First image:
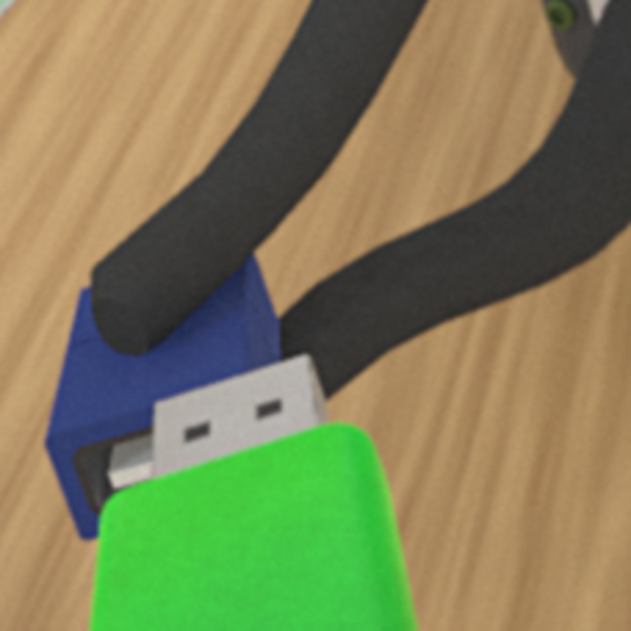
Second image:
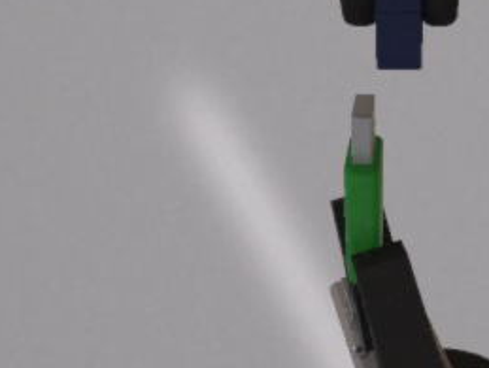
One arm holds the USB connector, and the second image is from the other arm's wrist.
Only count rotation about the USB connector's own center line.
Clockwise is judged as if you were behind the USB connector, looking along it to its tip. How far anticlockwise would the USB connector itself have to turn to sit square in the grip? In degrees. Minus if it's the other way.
-18
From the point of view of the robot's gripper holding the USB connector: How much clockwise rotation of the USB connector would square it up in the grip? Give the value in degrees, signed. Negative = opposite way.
18
